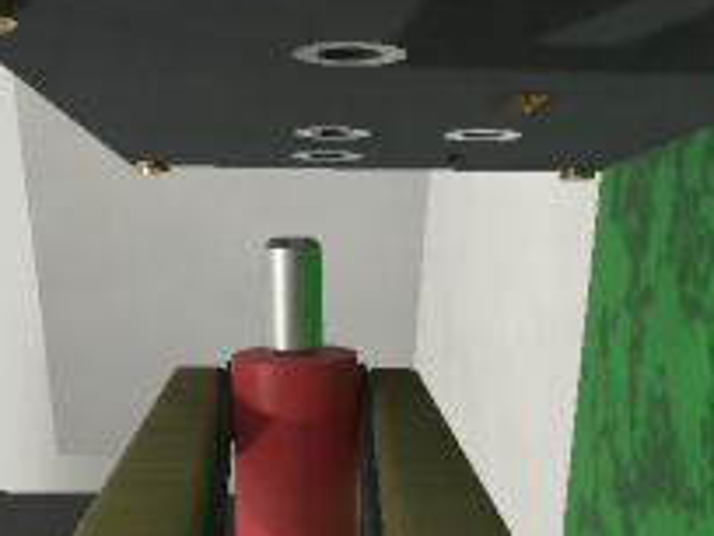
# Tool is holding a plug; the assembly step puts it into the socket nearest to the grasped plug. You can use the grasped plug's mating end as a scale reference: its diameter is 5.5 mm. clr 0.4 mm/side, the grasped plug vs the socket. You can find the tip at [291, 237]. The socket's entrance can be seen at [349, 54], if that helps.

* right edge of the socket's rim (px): [383, 54]
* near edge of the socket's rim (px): [350, 47]
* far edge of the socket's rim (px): [348, 60]
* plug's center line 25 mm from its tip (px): [297, 498]
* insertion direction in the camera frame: [0.01, -1.00, 0.00]

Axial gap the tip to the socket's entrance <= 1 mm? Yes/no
no
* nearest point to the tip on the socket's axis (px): [346, 237]
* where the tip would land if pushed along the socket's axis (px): [294, 54]

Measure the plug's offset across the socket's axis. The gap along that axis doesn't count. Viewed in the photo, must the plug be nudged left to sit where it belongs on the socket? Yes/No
No

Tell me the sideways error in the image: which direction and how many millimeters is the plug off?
Left, 5 mm

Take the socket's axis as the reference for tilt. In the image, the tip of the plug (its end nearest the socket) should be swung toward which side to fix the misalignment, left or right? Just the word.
right

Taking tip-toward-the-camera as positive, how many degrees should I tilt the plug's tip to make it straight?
-6 degrees

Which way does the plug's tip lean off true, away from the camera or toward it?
Toward

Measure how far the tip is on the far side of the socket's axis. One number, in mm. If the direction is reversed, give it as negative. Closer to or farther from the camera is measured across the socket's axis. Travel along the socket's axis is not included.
+1
